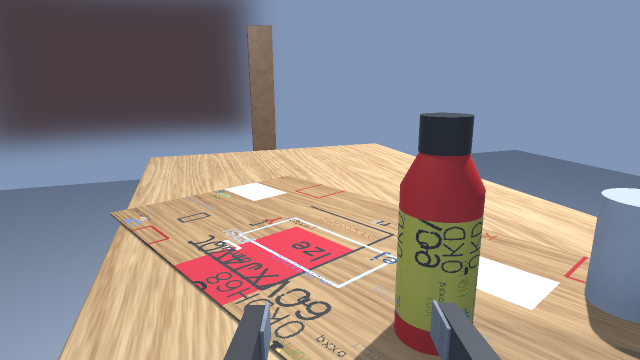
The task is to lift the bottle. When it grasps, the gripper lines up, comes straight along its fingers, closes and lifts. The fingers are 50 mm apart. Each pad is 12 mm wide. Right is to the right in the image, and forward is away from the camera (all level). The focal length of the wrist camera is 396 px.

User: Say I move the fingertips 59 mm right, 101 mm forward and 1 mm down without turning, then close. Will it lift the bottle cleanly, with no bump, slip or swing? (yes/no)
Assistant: yes
